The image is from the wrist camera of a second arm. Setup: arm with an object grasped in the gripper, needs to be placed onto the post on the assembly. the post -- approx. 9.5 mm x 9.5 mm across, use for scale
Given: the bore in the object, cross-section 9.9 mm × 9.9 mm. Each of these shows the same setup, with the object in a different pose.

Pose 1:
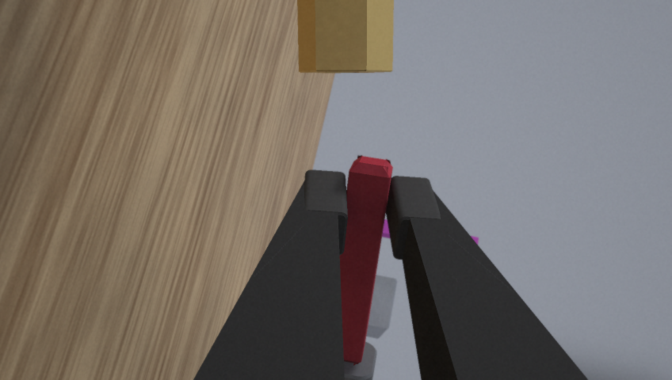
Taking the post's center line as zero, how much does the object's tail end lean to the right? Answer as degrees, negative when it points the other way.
-7
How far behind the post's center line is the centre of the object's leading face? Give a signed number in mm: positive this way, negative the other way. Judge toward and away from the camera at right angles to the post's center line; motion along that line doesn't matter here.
0.8

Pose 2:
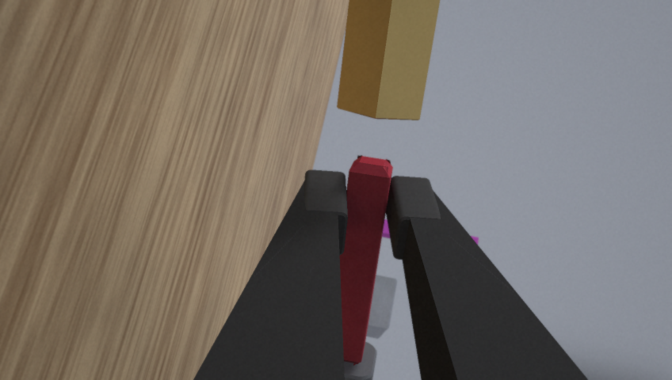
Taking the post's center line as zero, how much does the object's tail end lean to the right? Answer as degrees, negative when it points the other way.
0
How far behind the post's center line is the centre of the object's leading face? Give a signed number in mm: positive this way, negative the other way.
0.0

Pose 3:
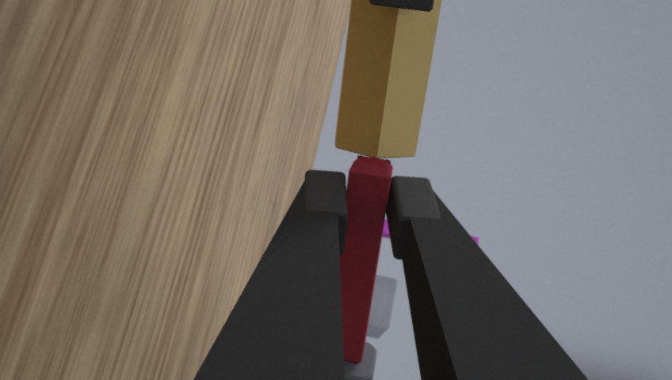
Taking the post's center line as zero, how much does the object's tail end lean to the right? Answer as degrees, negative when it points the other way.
0
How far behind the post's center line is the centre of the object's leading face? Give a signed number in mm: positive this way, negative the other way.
1.8

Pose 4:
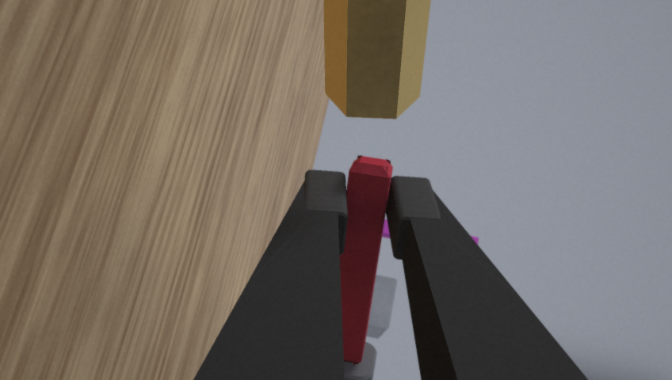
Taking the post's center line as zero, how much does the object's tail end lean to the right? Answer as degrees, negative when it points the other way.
-4
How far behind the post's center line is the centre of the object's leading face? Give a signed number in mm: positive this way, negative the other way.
-0.8
